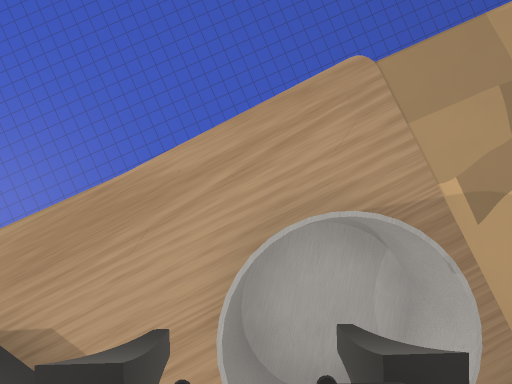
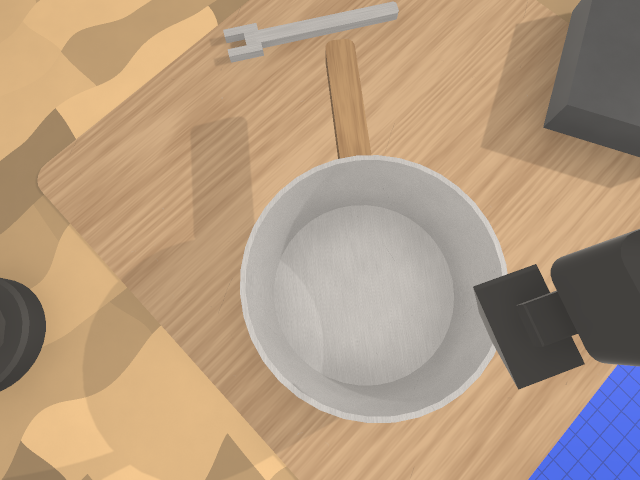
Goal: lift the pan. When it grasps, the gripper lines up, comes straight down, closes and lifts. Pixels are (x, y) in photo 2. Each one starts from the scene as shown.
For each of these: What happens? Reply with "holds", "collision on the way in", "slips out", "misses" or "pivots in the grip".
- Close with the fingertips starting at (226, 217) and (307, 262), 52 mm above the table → pivots in the grip
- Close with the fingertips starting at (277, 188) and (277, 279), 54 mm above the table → pivots in the grip
